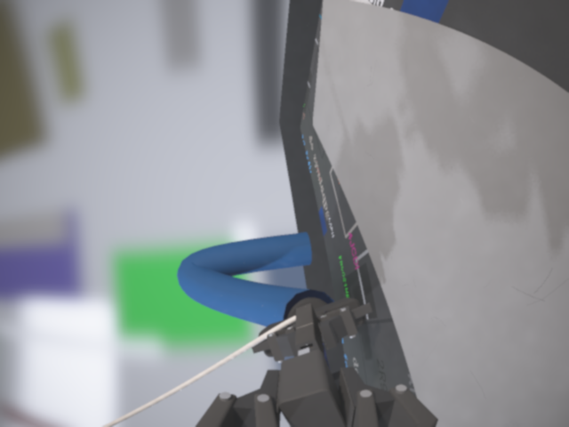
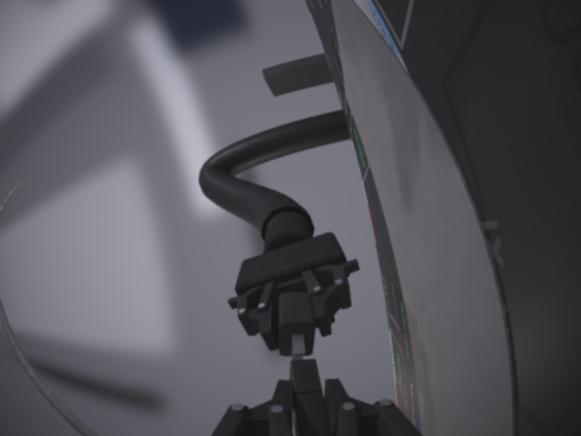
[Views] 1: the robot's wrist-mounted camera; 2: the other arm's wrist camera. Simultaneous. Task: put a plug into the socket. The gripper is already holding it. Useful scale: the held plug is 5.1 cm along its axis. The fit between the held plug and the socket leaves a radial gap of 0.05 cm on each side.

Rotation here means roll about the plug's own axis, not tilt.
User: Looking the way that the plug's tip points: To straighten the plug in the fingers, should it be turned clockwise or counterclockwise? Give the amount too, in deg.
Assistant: clockwise, 21°
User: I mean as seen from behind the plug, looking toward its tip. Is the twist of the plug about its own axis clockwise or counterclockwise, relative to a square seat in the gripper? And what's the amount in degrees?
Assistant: counterclockwise, 21°
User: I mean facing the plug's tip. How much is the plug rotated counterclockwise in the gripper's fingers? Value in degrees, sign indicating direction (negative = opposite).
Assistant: -21
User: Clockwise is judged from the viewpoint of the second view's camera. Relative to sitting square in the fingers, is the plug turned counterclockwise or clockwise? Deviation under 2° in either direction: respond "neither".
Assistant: clockwise
